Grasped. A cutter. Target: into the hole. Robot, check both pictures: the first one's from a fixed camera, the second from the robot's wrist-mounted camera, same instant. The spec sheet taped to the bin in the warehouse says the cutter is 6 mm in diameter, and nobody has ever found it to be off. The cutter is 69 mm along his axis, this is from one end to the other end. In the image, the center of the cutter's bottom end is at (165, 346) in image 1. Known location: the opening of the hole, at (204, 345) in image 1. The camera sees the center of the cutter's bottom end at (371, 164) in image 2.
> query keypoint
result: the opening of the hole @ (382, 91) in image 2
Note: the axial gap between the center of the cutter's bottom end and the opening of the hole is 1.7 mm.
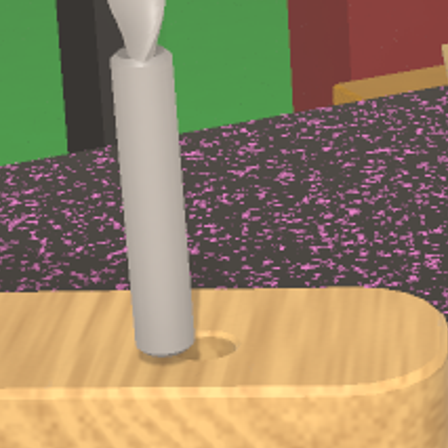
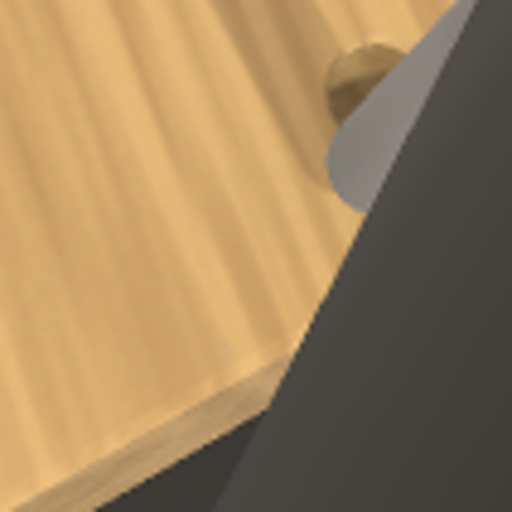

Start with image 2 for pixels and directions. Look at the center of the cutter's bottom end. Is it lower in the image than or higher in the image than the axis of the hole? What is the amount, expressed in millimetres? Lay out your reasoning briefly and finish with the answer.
Bottom at (371, 164), hole at (382, 91)
Gap along the axis ≈ 1.7 mm
Pushed straight in, it lands at (362, 175)
Its miss has a component of 85.9 px down in the image
Scale that way ≈ 16.49 px/mm
Offset = 85.9 / 16.49 = 5.2 mm
=> 5.2 mm lower
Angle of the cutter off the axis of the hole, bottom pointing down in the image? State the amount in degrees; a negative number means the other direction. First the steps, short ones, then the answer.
Bottom at (371, 164)
10 mm back along its center line: (433, 102)
If it were straight, that would be at (430, 95)
The difference has a component of 6.4 px down in the image
At about 17.6 px/mm, that's 6.4 / 17.6 = 0.4 mm
Its top leans asin(0.4 / 10) = 2° that way, so its bottom points up in the image
=> -2
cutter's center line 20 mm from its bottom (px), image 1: (149, 159)
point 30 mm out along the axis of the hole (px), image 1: (185, 62)
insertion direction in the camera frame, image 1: [0.06, 0.97, 0.23]
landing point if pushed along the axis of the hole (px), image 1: (166, 362)
